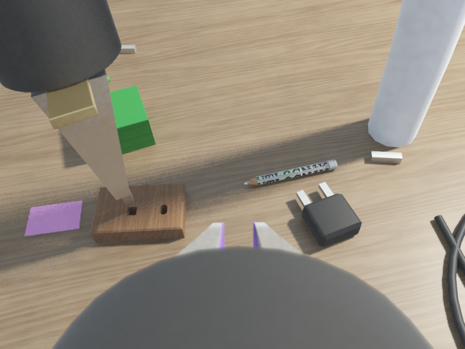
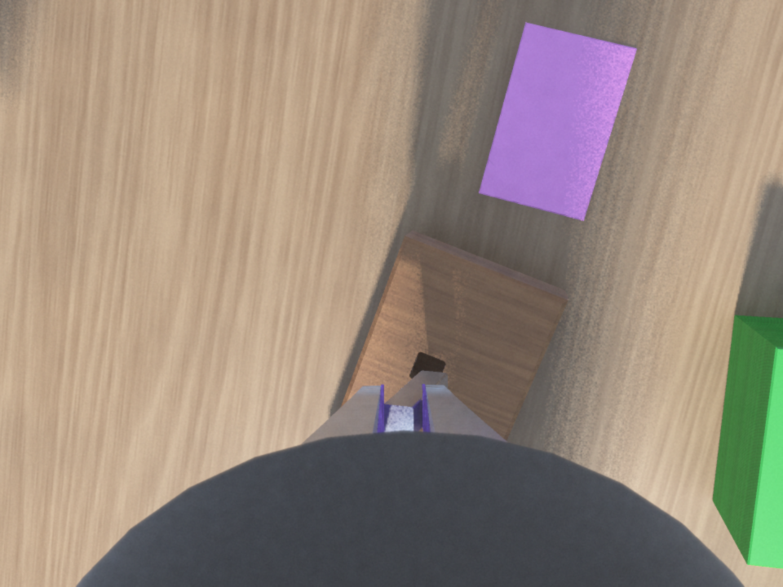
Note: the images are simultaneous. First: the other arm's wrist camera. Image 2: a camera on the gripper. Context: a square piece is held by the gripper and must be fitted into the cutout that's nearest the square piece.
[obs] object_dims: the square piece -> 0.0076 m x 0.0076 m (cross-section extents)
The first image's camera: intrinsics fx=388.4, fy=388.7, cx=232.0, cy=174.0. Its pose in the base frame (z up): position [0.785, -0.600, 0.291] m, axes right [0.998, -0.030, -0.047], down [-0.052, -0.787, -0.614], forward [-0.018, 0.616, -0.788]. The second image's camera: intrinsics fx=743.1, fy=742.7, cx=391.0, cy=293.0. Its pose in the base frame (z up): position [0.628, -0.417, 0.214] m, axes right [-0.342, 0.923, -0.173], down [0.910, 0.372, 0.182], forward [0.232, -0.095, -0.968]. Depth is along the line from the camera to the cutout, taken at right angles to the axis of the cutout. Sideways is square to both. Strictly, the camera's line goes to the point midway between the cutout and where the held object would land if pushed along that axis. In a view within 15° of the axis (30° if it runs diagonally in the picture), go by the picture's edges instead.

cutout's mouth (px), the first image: (131, 211)
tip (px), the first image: (129, 201)
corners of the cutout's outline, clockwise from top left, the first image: (127, 207), (137, 206), (136, 215), (126, 215)
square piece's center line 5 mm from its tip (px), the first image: (128, 198)
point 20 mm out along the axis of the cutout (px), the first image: (125, 197)
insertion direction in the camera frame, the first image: [0.05, 0.61, 0.79]
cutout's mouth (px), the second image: (427, 369)
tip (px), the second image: (434, 385)
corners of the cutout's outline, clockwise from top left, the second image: (418, 350), (446, 362), (436, 388), (408, 377)
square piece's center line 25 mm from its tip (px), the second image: (401, 417)
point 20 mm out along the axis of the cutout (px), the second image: (417, 392)
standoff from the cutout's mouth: 9.9 mm
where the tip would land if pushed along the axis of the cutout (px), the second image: (438, 374)
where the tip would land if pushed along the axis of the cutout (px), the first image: (132, 207)

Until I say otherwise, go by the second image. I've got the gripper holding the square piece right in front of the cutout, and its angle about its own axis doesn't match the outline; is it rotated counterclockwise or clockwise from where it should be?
It's rotated 21° counterclockwise from where it should be.

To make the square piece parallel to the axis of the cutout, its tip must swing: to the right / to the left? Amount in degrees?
left, 10 deg

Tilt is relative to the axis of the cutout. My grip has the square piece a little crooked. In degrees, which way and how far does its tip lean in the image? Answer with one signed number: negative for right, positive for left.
-10°

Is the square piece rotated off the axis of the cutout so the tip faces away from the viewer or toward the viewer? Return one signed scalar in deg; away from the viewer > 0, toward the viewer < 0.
-5

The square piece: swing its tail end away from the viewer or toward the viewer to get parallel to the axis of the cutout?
toward

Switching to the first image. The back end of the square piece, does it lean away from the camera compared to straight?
No

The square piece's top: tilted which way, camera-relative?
Toward the camera.
